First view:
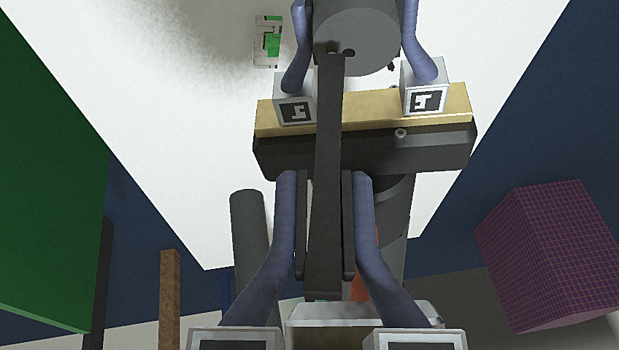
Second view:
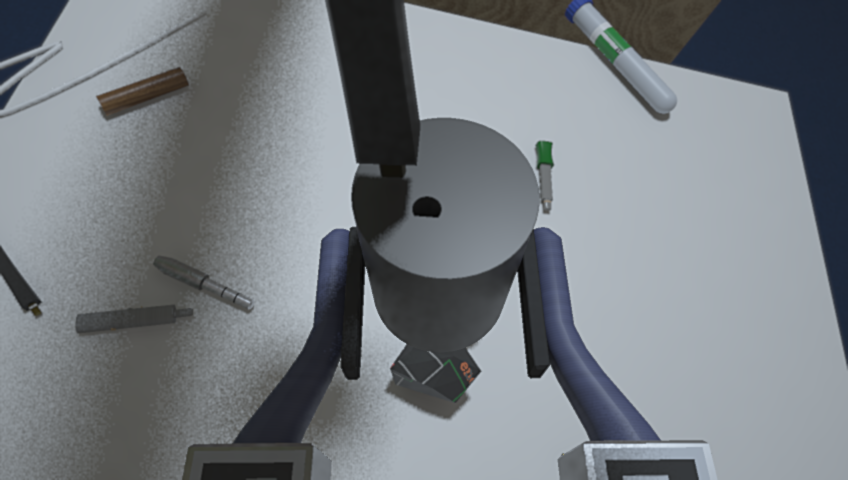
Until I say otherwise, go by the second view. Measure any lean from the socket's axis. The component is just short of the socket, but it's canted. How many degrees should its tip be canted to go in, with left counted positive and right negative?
+2°
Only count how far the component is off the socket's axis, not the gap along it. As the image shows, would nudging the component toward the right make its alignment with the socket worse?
No
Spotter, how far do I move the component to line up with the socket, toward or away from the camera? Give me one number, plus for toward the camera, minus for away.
+5.2 mm
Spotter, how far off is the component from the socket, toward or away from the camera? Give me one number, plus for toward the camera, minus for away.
-5.2 mm
